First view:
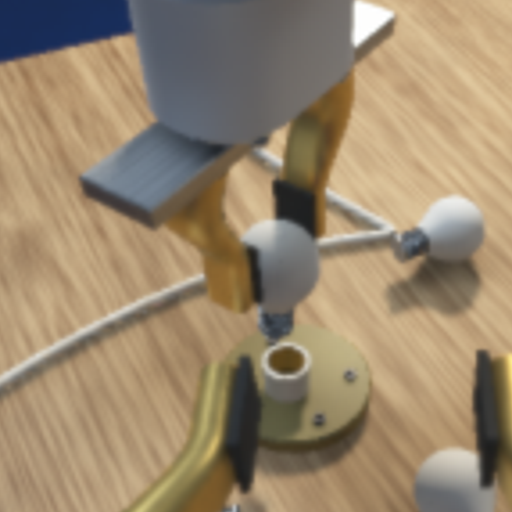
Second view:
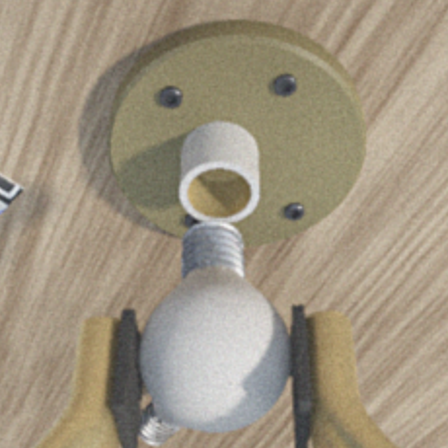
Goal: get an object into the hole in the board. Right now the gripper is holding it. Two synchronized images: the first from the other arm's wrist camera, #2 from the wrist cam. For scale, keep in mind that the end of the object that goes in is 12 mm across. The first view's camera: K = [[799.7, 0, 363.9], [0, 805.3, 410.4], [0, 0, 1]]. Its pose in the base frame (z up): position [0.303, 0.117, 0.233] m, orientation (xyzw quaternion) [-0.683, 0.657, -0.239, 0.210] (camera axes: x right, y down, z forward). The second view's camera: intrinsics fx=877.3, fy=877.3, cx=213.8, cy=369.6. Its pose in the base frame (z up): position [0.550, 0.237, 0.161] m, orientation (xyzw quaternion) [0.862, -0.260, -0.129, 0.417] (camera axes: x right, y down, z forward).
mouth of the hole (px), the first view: (286, 360)
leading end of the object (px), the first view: (276, 326)
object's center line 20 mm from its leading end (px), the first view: (277, 282)
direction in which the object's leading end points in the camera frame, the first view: [-0.10, 0.60, 0.79]
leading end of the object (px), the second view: (212, 241)
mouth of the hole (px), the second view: (219, 193)
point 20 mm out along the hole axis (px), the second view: (219, 262)
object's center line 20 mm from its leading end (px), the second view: (214, 322)
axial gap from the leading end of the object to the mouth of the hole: 1.7 cm
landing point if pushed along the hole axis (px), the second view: (212, 184)
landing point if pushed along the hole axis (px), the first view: (278, 359)
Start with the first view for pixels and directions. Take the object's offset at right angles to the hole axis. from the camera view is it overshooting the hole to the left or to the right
to the left
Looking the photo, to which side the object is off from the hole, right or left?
Left
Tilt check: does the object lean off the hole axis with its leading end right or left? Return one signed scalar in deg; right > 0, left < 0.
-3
